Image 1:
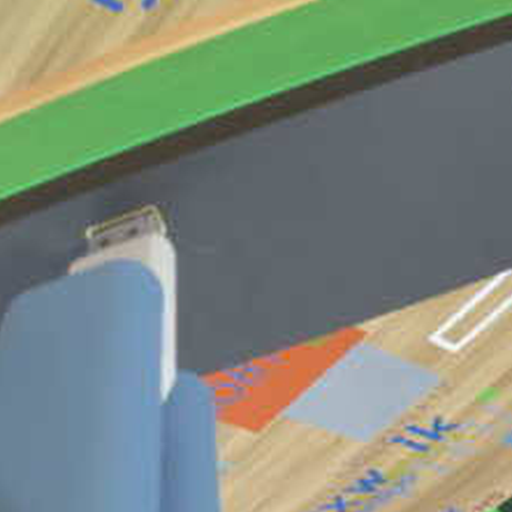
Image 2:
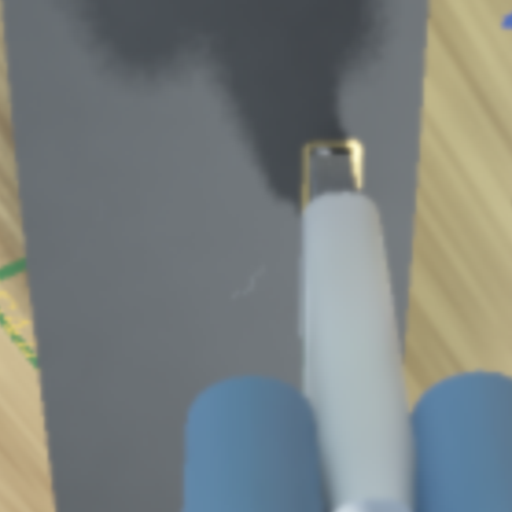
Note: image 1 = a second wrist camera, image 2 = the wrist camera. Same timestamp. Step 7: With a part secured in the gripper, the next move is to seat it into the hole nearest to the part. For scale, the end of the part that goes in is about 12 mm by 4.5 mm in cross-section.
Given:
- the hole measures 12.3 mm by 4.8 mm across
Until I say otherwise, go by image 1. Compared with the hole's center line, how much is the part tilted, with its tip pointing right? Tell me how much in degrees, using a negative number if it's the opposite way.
0
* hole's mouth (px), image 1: [125, 231]
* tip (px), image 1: [125, 234]
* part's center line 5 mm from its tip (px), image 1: [123, 246]
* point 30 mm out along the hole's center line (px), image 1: [115, 315]
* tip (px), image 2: [331, 200]
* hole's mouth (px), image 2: [330, 194]
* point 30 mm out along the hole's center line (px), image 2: [349, 371]
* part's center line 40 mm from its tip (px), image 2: [358, 453]
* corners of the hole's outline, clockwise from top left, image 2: [309, 147], [354, 146], [350, 240], [307, 240]
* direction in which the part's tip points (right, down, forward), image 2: [0.00, -0.41, 0.91]
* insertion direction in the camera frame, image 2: [0.00, -0.42, 0.91]
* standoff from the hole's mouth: 1 mm
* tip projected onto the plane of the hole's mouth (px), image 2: [330, 194]
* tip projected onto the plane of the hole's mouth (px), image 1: [125, 231]
